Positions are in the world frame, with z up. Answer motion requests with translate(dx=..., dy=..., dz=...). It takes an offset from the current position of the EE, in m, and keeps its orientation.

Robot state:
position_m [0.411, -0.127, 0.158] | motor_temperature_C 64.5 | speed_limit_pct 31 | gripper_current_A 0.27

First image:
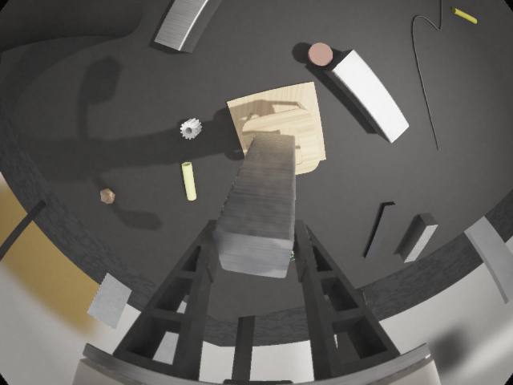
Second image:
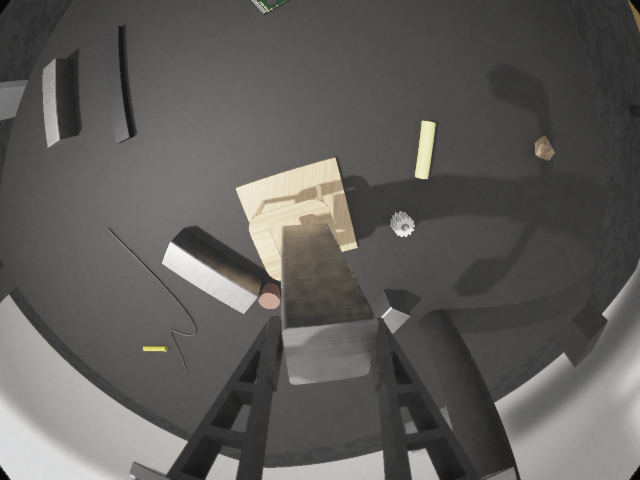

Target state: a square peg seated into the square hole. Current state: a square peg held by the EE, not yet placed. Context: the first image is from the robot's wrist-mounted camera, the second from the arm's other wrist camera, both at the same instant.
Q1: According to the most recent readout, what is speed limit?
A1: 31%
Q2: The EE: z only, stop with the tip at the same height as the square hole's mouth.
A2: translate(dx=0.000, dy=0.000, dz=-0.008)
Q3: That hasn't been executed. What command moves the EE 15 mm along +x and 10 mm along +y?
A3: translate(dx=0.015, dy=0.010, dz=0.000)
